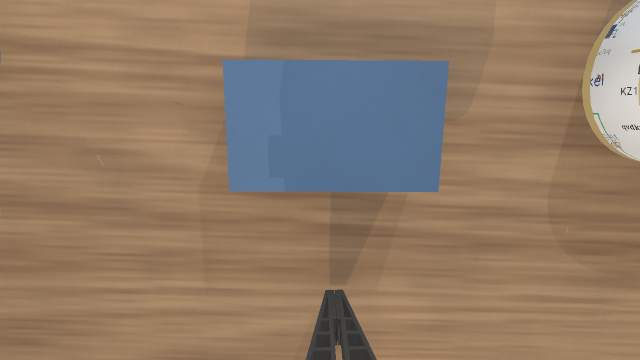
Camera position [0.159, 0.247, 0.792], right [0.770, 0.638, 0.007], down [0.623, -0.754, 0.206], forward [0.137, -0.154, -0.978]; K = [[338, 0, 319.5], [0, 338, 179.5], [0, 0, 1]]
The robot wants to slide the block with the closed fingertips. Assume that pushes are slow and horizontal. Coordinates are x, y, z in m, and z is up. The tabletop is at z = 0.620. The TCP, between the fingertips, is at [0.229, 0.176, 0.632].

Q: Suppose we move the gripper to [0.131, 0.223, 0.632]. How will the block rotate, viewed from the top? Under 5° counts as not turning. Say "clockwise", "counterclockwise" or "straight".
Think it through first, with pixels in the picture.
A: The push goes from [334, 302] to [236, 110].
In the picture, it goes mostly up.
The center of mass is at [333, 126].
The push's line passes left of the center of mass.
Pushing up, left of the center of mass, turns it clockwise.
Answer: clockwise

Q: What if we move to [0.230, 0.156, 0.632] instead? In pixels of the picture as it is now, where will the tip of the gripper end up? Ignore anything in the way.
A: [311, 328]
